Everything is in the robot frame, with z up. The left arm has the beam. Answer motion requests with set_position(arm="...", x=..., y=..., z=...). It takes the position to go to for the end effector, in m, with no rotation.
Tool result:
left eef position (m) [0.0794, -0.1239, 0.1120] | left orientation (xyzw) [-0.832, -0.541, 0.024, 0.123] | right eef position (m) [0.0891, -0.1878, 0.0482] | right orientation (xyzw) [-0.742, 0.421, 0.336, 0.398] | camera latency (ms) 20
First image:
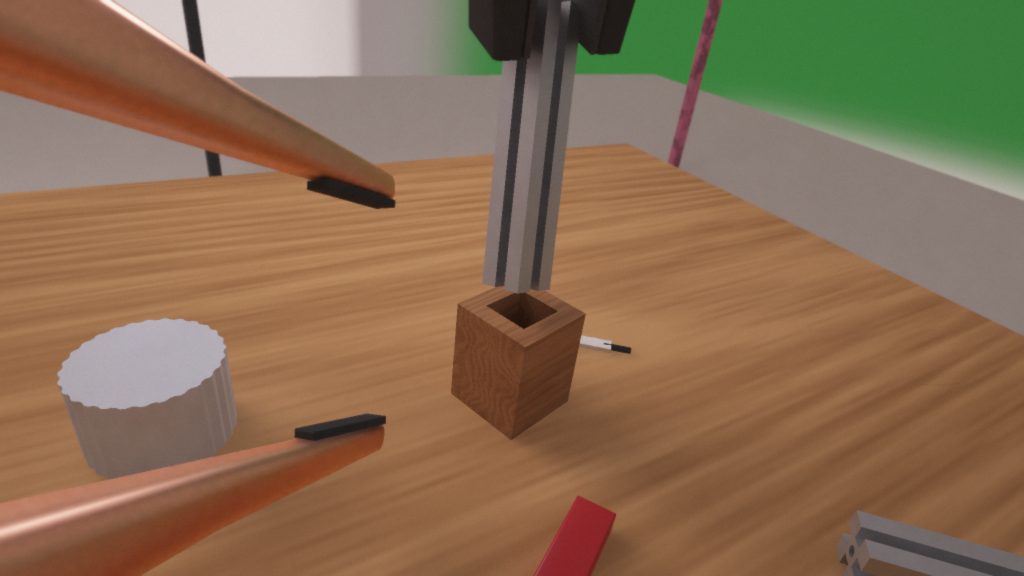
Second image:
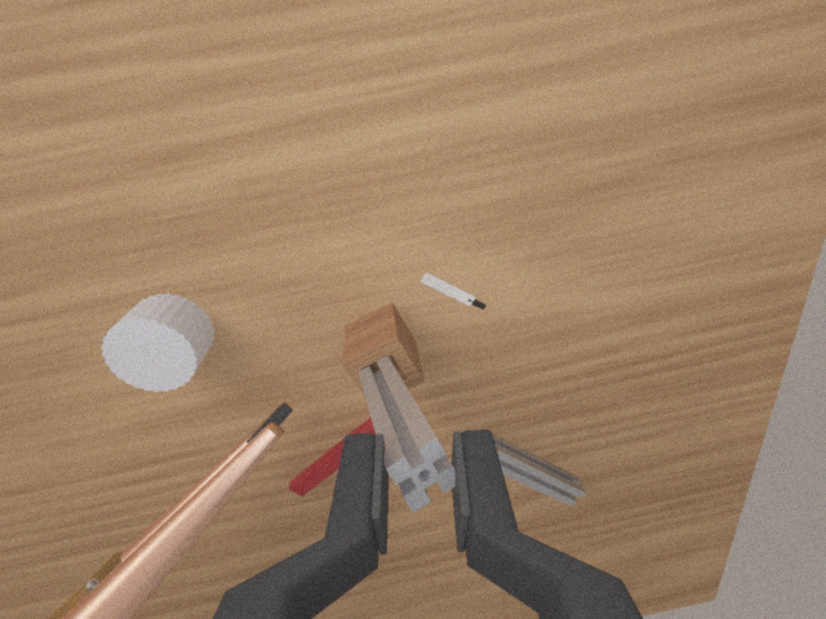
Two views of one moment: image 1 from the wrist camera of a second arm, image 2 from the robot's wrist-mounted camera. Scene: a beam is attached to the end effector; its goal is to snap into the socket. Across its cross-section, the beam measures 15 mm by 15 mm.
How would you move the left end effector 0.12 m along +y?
set_position(arm="left", x=0.0794, y=-0.0039, z=0.1120)
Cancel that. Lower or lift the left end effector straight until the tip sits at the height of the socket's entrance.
set_position(arm="left", x=0.0794, y=-0.1239, z=0.1055)
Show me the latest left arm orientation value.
[-0.832, -0.541, 0.024, 0.123]
